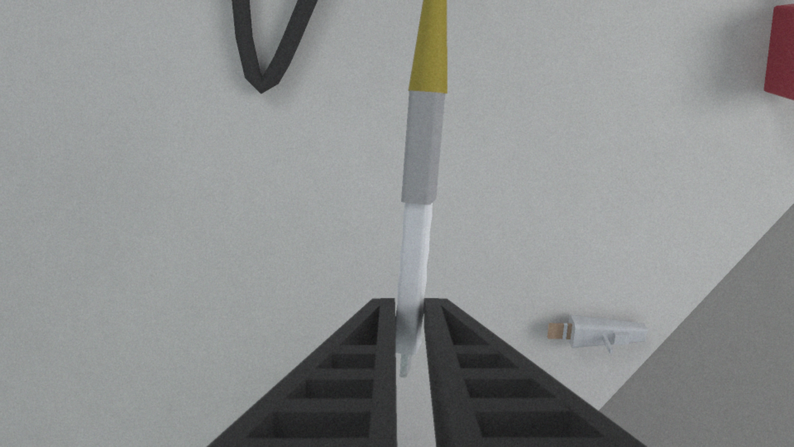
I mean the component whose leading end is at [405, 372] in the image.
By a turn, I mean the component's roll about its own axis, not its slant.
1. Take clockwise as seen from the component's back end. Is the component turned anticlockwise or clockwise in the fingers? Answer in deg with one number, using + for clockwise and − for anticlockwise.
12.9

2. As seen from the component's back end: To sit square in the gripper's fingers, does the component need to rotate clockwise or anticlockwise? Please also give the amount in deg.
12.9° anticlockwise
